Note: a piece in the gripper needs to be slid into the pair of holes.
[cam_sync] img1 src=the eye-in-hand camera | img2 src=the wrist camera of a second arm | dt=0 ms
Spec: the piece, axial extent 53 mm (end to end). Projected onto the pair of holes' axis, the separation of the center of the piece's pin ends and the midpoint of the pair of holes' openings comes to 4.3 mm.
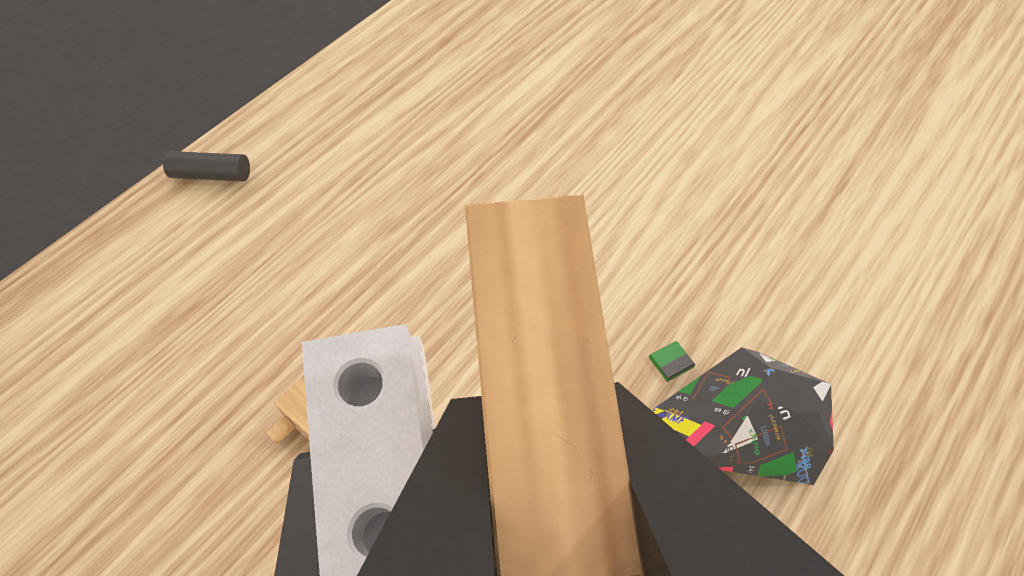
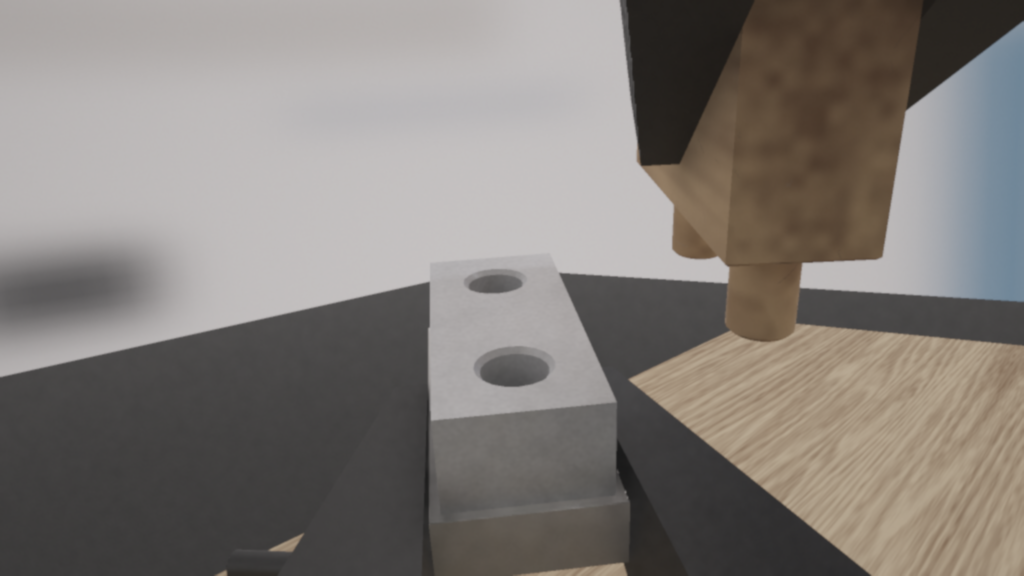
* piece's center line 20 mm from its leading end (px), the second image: (734, 152)
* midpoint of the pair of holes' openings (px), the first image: (367, 455)
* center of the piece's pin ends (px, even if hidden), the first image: (532, 443)

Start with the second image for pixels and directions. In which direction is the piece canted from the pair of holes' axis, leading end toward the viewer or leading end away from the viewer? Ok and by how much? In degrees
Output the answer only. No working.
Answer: 0.9° toward
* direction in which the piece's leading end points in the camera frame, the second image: [0.04, 0.93, 0.37]
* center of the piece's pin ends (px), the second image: (724, 285)

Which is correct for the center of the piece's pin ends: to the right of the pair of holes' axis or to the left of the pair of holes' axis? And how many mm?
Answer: 33.0 mm right
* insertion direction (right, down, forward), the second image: [0.05, 0.92, 0.38]
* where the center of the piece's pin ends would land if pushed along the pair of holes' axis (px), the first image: (531, 447)
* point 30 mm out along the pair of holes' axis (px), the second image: (492, 120)
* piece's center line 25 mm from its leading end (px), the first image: (537, 416)
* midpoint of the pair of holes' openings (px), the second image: (503, 317)
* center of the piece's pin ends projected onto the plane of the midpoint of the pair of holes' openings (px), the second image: (722, 311)

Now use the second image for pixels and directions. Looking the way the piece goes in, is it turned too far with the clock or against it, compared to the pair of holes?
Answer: With it

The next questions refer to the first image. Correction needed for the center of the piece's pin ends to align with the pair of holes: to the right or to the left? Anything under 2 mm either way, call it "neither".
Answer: left

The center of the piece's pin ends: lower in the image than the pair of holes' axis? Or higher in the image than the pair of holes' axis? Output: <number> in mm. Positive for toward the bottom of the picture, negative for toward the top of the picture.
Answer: -1.6

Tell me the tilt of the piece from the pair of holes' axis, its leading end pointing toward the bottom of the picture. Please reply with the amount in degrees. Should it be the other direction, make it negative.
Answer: 0.9
